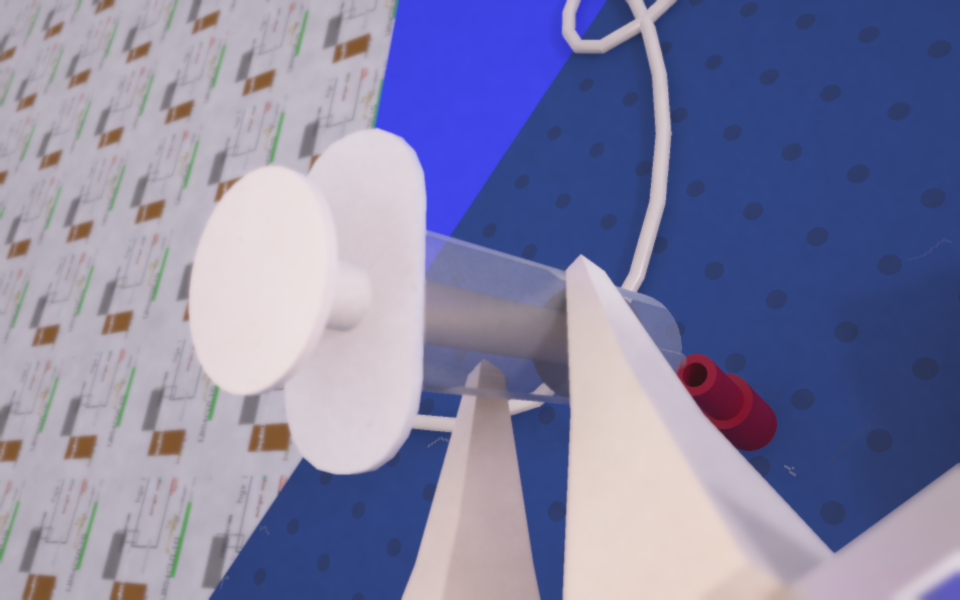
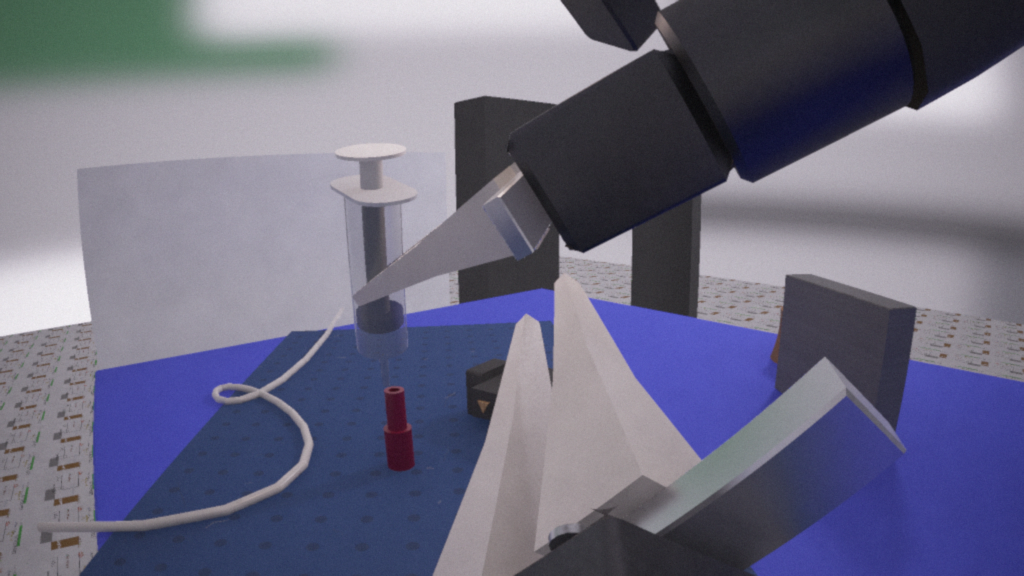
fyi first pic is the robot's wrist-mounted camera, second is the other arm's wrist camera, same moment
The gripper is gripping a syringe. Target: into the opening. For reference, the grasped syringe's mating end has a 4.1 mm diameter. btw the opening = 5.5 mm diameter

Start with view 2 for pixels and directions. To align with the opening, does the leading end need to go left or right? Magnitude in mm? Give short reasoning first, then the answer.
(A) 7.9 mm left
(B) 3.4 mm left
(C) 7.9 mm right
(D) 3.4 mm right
Leading end at (386, 384), opening at (394, 389)
Gap along the axis ≈ 2.4 mm
Pushed straight in, it lands at (386, 389)
Its miss has a component of 7.3 px left
Scale that way ≈ 2.12 px/mm
Offset = 7.3 / 2.12 = 3.4 mm
Answer: D
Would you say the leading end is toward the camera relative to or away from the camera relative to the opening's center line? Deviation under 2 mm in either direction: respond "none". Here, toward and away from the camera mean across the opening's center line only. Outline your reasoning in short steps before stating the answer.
View 2: leading end at (386, 384), opening at (394, 389)
View 1: leading end at (679, 360), opening at (694, 374)
Let g be the gap along the axis, d the offset away from view 2's camera, and s the offset to the right in view 2
s ≈ -3.4 mm
In view 2 it looks 2.6 mm out along the axis: 0.94 g + 0.35 d = 2.6
In view 1 it looks 0.0 mm across the axis (down is positive): -0.95 d - 0.31 s = 0.0
Solving: g = 2.4 mm, d = 1.1 mm
Answer: none
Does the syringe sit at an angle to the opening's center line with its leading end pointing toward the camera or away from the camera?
Away
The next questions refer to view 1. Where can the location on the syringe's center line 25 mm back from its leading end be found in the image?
(619, 349)
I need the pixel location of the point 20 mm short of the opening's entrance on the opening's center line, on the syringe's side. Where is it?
(660, 343)
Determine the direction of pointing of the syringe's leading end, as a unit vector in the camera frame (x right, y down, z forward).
[0.65, 0.14, 0.75]
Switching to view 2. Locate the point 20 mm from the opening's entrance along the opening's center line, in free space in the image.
(390, 349)
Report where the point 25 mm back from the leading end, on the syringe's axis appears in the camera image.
(381, 338)
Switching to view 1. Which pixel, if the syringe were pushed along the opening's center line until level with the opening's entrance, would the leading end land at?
(683, 364)
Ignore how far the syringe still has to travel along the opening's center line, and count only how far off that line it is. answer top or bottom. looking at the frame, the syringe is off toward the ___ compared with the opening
top
